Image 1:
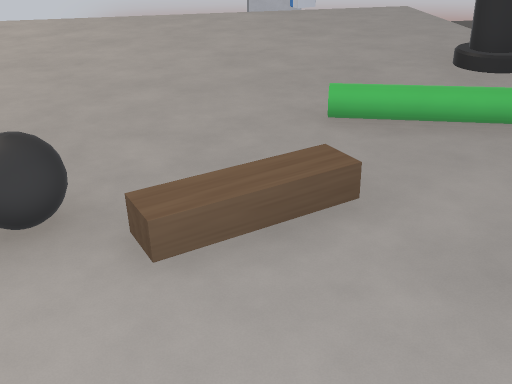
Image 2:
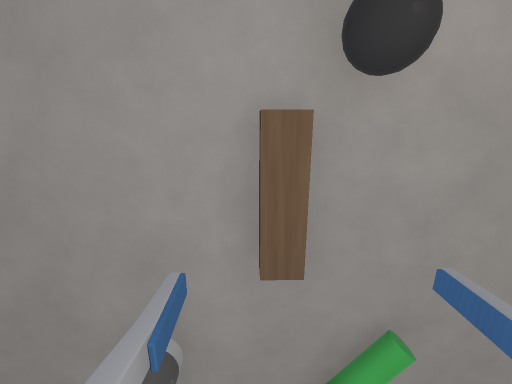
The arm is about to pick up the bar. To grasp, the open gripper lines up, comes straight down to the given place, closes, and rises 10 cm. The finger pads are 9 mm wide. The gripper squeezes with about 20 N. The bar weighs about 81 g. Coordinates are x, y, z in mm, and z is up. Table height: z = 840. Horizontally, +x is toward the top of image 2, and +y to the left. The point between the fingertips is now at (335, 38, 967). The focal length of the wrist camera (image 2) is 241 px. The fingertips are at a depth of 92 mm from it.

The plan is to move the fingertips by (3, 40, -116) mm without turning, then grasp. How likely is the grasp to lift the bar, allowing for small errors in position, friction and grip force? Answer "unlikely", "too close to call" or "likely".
unlikely
